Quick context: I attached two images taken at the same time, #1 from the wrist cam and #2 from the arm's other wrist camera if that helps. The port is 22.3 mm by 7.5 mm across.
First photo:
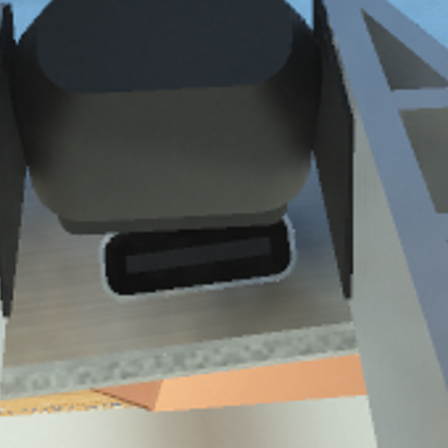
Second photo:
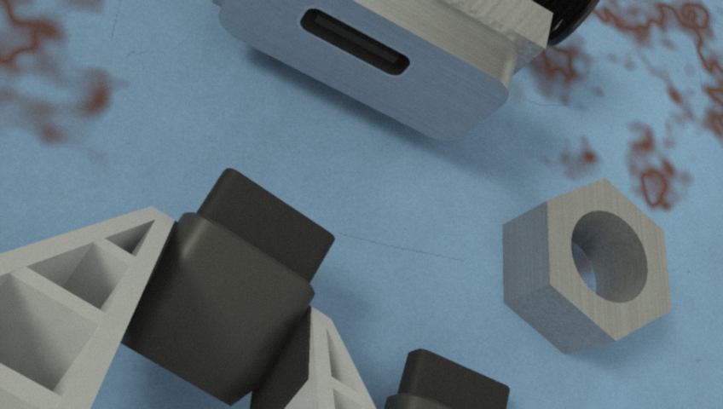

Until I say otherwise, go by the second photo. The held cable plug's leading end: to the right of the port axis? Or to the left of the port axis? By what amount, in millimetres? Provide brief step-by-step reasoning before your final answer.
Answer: Leading end at (280, 204), port at (355, 42)
Gap along the axis ≈ 37.9 mm
Pushed straight in, it lands at (341, 36)
Its miss has a component of 15.0 px to the left
Scale that way ≈ 5.26 px/mm
Offset = 15.0 / 5.26 = 2.9 mm
=> 2.9 mm left
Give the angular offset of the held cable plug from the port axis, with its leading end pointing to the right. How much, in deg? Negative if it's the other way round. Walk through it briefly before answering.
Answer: Leading end at (280, 204)
30 mm back along its center line: (182, 363)
If it were straight, that would be at (217, 374)
The difference has a component of 37.8 px to the left
At about 6.56 px/mm, that's 37.8 / 6.56 = 5.8 mm
Its tail end leans asin(5.8 / 30) = 11° that way, so its leading end points to the right
=> 11
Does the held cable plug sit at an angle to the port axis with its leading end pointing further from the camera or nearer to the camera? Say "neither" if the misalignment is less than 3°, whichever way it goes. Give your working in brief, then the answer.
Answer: If it were straight, the held cable plug would be seen about 65° from end-on
It's seen about 76° from end-on
Its tail end leans 76 - 65 = 11° further from the camera, so its leading end points nearer to the camera
=> Nearer
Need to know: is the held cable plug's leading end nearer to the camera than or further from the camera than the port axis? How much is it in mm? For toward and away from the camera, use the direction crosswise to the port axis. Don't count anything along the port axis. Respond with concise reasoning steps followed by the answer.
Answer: Leading end at (280, 204), port at (355, 42)
Gap along the axis ≈ 37.9 mm
Pushed straight in, it lands at (341, 36)
Its miss has a component of 1.5 px nearer to the camera
Scale that way ≈ 3.31 px/mm
Offset = 1.5 / 3.31 = 0.5 mm
=> 0.5 mm nearer
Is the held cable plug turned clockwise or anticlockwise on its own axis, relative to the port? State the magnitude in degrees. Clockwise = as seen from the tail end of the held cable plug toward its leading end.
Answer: 3° clockwise
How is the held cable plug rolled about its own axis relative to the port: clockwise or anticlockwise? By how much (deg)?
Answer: 3° clockwise
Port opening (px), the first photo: (196, 254)
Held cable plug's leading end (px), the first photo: (172, 197)
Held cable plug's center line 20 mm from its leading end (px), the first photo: (167, 103)
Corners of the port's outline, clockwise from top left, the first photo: (102, 236), (285, 210), (293, 272), (108, 298)
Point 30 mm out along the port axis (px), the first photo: (156, 215)
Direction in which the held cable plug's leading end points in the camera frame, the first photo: [0.01, 0.52, 0.85]
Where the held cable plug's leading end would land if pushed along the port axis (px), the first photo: (220, 249)
